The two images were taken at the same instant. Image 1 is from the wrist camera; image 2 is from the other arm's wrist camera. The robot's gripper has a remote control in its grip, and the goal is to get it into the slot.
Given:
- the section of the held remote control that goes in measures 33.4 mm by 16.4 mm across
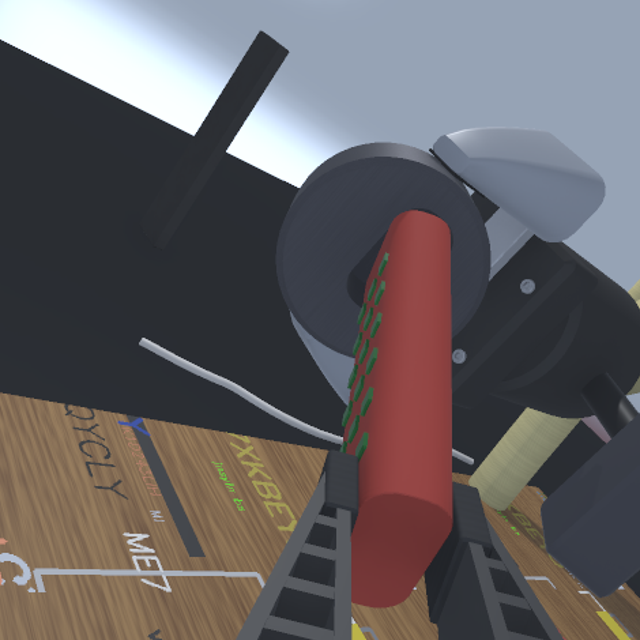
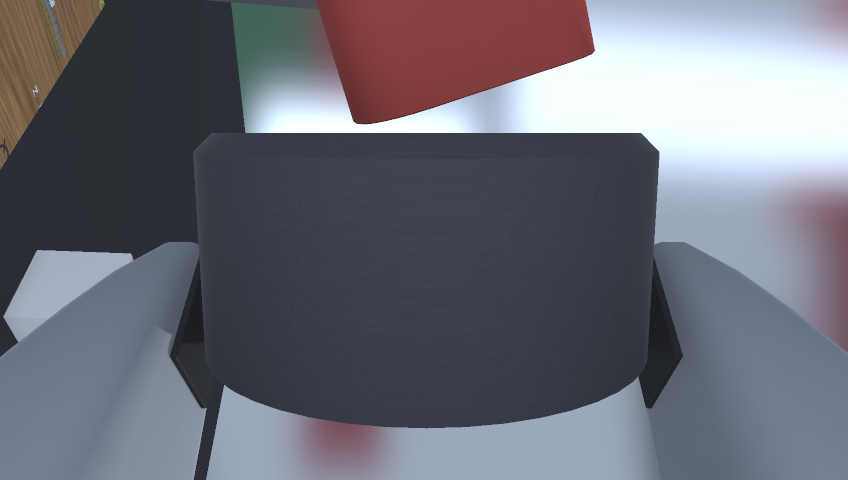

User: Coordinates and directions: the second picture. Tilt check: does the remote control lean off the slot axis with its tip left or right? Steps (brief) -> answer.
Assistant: Tip at [475, 86]
10 mm back along its center line: [455, 9]
If it were straight, that would be at [476, 7]
The difference has a component of 20.2 px left
At about 7.77 px/mm, that's 20.2 / 7.77 = 2.6 mm
Its rear end leans asin(2.6 / 10) = 15° that way, so its tip points right
Final answer: right

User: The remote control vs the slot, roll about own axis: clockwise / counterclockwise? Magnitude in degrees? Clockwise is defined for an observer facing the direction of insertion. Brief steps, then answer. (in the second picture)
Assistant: Across its tip, its midline runs from [359, 124] to [578, 52]
Matched to the slot, that would run from [354, 121] to [598, 51]
So it's rolled about 21° counterclockwise
Final answer: 21 degrees counterclockwise

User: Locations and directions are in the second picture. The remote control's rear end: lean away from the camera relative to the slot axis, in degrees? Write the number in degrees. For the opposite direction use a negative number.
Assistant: -9

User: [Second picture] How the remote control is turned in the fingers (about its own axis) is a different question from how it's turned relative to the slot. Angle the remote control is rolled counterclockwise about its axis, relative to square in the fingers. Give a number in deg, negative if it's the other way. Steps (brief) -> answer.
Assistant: Across its tip, its midline runs from [359, 124] to [578, 52]
Square in the fingers, that would run from [361, 124] to [575, 53]
So it's rolled about 3° clockwise
Final answer: -3
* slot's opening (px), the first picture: [399, 263]
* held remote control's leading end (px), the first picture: [406, 262]
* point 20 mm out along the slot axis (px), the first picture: [401, 286]
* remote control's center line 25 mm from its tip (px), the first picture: [402, 319]
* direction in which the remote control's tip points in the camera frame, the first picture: [0.09, -0.56, 0.82]
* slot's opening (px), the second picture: [453, 132]
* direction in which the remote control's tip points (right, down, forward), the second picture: [0.27, 0.92, 0.30]
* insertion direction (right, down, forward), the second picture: [0.00, 0.99, 0.17]
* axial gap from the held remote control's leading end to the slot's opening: 6.0 mm
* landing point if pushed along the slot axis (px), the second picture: [474, 132]
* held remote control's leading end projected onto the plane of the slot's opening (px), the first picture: [406, 256]

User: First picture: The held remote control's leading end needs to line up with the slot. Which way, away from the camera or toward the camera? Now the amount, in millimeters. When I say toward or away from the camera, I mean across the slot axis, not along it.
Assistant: 1.9 mm away

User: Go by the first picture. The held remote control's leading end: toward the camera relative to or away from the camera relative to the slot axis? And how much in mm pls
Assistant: 1.9 mm toward
